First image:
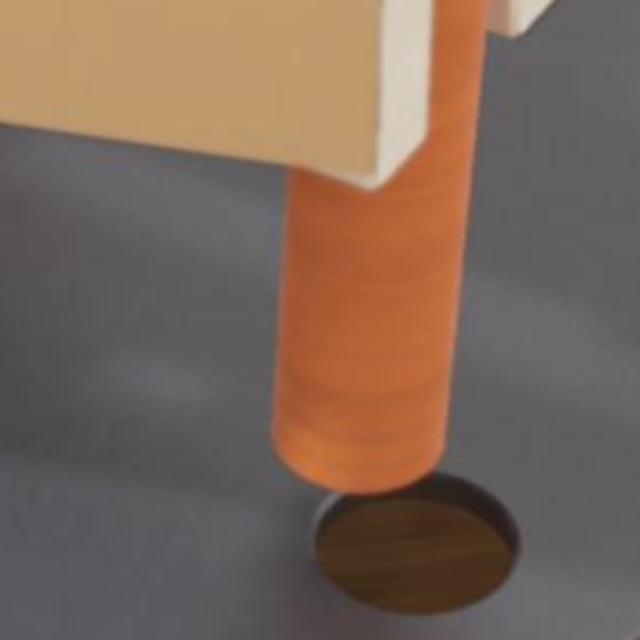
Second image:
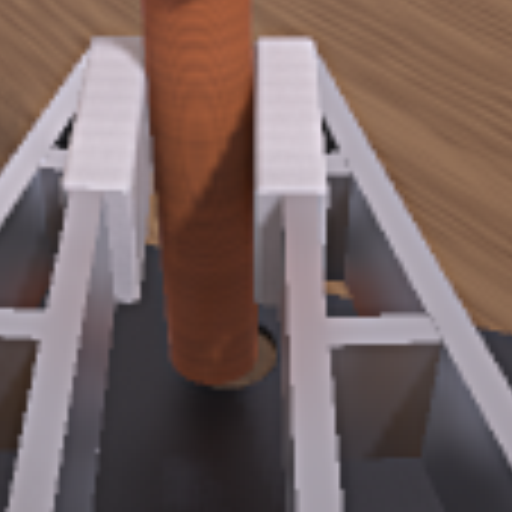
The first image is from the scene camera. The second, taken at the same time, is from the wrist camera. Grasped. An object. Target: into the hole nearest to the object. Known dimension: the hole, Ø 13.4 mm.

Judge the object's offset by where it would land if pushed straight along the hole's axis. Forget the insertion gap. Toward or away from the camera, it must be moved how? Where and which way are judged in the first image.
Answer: Toward the camera

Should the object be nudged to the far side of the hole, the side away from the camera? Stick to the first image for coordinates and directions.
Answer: No

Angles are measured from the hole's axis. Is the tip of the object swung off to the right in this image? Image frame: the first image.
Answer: No.

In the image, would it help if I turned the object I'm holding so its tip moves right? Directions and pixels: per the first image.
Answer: Yes
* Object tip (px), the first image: [356, 446]
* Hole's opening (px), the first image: [414, 540]
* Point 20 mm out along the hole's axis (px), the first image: [426, 307]
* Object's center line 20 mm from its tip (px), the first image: [376, 207]
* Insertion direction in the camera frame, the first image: [0.01, 0.80, 0.60]
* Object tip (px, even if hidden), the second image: [214, 357]
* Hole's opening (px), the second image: [227, 349]
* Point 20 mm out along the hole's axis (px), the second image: [226, 248]
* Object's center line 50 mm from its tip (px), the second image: [198, 43]
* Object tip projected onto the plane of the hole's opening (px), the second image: [215, 378]
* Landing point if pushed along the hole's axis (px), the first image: [355, 497]

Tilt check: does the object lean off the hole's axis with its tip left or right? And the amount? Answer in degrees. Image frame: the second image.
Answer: Right, 1°

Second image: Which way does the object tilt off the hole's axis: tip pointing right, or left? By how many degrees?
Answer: Right, 1°

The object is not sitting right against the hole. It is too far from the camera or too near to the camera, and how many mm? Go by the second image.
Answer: Too near to the camera, by 5.4 mm.

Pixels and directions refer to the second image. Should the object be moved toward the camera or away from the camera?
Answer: away from the camera
